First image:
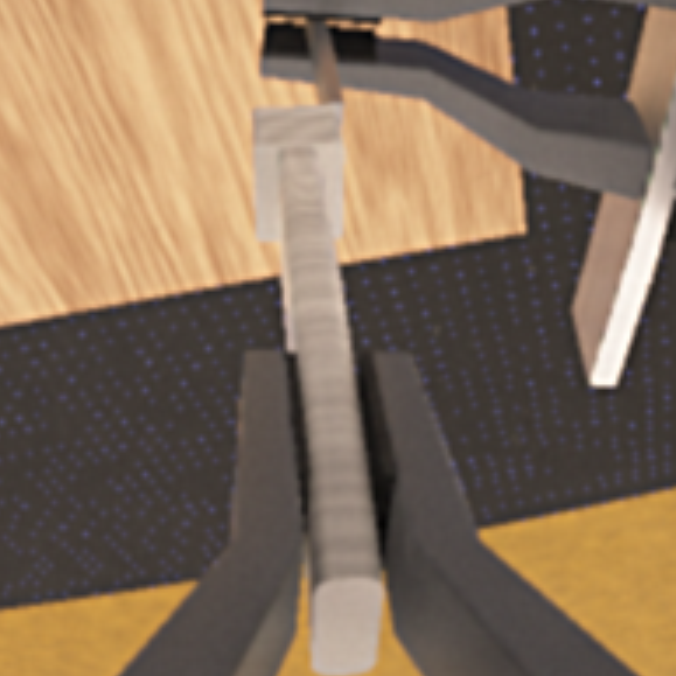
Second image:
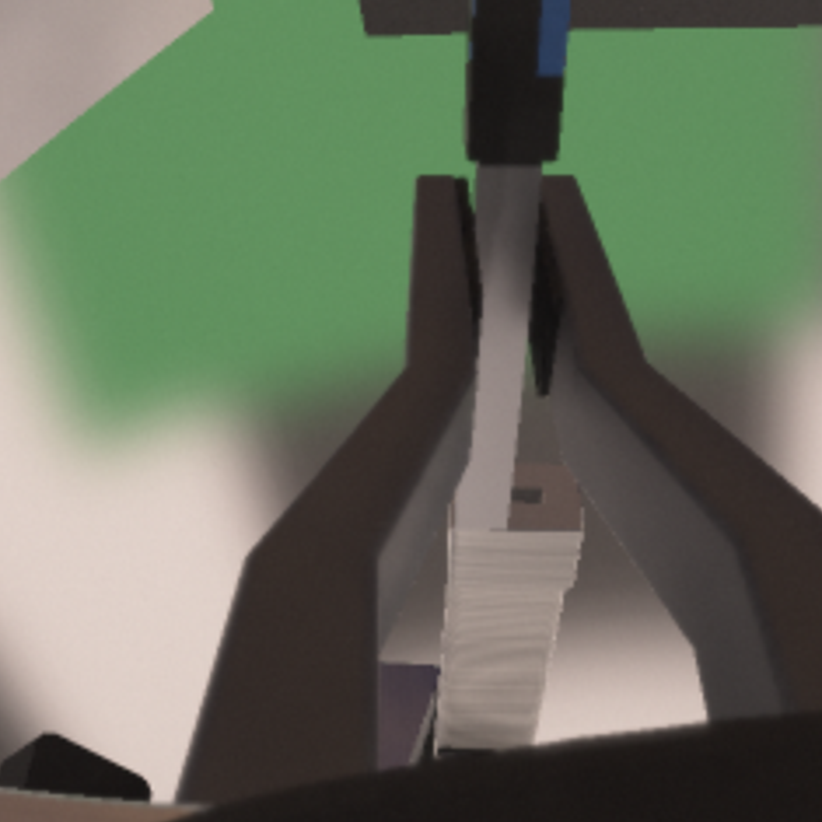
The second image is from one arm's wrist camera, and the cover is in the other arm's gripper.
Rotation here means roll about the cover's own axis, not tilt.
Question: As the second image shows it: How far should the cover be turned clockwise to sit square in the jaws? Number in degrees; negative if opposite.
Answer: -3.9
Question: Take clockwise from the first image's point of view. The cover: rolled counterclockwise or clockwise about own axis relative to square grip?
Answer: Counterclockwise
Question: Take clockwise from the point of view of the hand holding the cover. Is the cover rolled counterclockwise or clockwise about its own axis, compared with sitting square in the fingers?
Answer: Counterclockwise
